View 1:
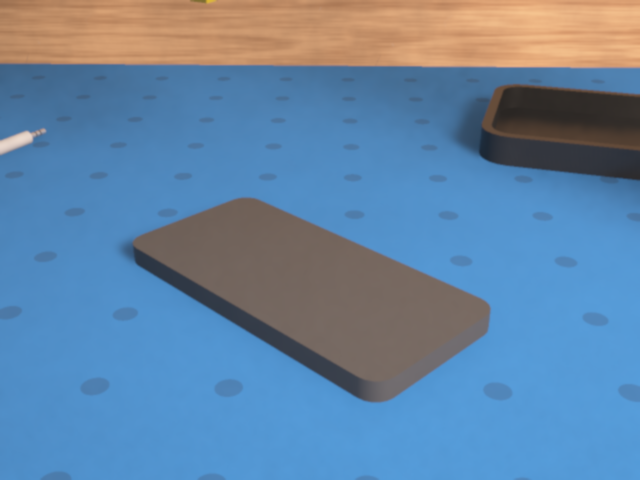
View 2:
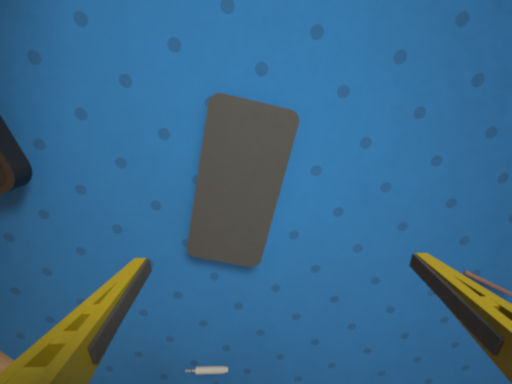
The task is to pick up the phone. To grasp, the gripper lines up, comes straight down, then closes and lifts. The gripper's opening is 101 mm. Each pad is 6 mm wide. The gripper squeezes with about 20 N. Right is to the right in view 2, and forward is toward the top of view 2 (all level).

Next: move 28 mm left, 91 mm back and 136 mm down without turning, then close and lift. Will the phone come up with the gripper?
No

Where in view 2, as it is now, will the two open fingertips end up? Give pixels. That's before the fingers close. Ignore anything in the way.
(187, 255) and (285, 253)

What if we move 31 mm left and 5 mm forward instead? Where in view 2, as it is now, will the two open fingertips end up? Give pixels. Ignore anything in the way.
(66, 253) and (332, 248)

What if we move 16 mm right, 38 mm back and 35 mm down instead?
(211, 280) and (386, 276)
